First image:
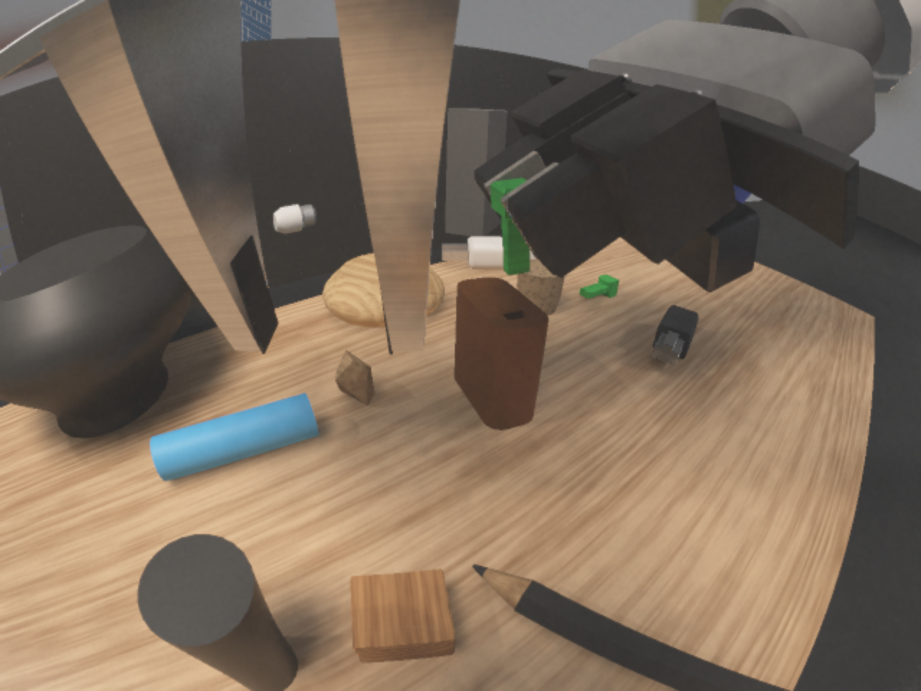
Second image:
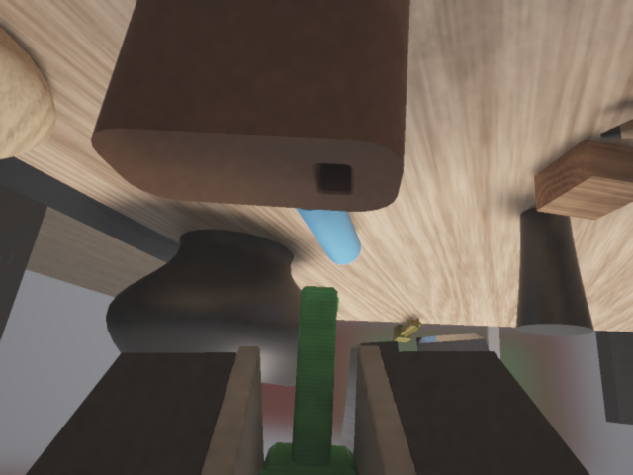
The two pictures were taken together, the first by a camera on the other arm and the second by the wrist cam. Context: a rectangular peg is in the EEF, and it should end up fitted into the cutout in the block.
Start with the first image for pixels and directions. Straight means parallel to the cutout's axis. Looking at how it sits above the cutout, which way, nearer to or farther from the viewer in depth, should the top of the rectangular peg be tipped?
Away from the viewer
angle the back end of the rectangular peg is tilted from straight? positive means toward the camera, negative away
+6°
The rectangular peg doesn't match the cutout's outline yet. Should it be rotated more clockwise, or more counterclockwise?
It should be rotated more counterclockwise.
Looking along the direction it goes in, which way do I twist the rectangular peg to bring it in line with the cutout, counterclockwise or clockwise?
Twist it 5° counterclockwise.
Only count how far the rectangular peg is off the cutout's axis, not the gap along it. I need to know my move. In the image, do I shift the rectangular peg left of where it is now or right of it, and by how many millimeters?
Right of it, 1 mm
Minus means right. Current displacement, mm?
1 mm
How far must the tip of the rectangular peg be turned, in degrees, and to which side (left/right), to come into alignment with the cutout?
5 degrees, left
